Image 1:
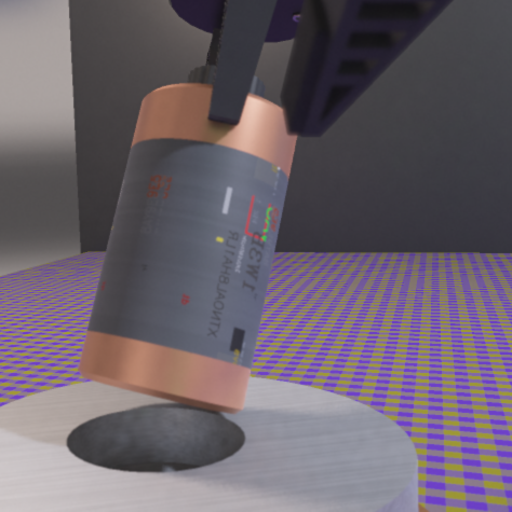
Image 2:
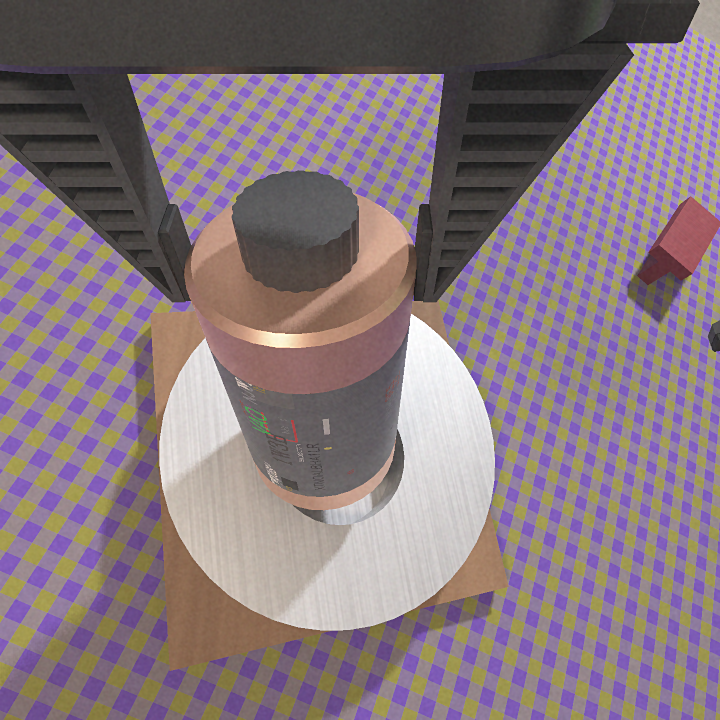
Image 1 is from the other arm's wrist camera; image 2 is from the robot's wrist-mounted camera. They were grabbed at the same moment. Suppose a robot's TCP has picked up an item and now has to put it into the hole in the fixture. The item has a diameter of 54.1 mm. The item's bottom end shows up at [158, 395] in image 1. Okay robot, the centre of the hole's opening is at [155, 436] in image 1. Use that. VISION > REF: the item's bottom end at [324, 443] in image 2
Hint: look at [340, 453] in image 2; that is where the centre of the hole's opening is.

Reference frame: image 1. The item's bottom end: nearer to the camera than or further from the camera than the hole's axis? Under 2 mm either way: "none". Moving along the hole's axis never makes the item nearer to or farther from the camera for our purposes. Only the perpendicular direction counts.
Further
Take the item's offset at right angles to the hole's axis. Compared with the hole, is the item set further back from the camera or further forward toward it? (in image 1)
Further back
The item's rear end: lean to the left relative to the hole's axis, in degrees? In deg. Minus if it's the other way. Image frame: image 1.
-15
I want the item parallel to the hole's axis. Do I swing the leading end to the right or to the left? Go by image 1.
Right
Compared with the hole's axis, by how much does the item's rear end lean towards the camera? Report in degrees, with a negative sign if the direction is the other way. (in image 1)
-16
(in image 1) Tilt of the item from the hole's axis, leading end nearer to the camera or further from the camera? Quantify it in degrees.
Nearer, 16 degrees
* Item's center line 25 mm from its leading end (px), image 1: [174, 319]
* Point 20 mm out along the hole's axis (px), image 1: [152, 373]
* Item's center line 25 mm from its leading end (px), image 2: [320, 410]
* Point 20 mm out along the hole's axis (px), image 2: [352, 444]
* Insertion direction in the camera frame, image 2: [-0.26, 0.34, 0.90]
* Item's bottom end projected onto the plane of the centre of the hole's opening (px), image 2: [319, 448]
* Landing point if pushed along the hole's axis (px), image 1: [159, 426]
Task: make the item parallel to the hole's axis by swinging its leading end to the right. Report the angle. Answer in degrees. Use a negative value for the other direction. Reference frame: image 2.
-15
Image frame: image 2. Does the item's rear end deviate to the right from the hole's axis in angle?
No
